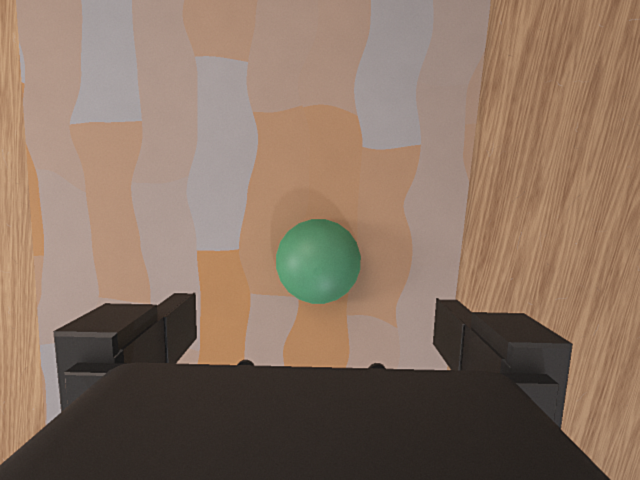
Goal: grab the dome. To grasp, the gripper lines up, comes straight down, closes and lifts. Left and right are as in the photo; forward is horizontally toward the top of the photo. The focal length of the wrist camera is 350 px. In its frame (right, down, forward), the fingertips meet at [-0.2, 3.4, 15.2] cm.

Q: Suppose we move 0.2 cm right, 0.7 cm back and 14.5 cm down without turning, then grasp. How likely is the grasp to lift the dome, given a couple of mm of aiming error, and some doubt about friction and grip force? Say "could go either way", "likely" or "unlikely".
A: likely
